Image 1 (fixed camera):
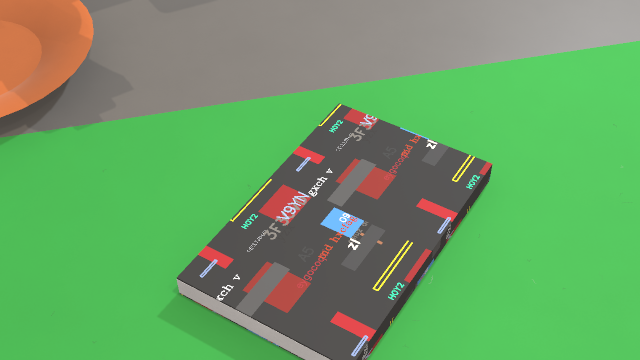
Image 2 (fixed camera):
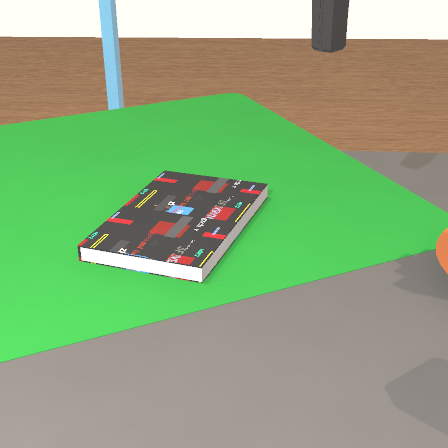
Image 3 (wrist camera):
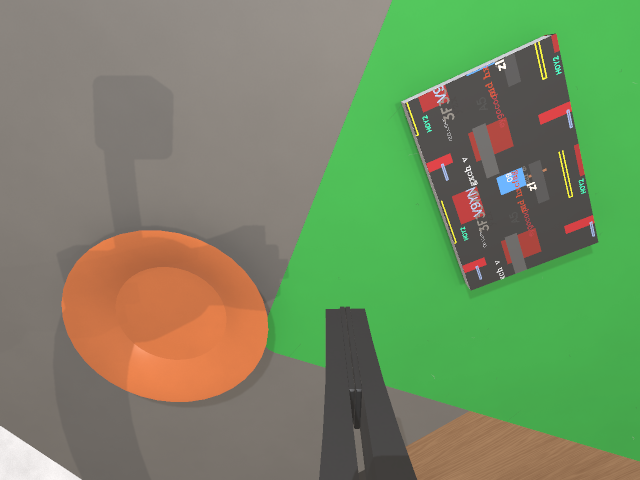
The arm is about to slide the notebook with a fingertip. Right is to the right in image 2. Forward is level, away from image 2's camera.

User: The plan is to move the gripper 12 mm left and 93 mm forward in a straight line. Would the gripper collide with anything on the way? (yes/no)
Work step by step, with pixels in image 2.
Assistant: Path of the gripper's tip: (328, 49) to (292, 18)
Height above the table: 139 mm to 139 mm
Nothing is in the way.
Answer: no
